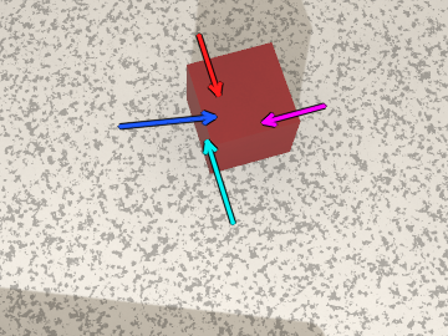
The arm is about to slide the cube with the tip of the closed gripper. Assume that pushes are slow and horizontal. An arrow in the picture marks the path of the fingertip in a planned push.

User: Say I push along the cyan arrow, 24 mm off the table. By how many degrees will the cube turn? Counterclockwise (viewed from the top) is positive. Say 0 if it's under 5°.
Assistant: -19
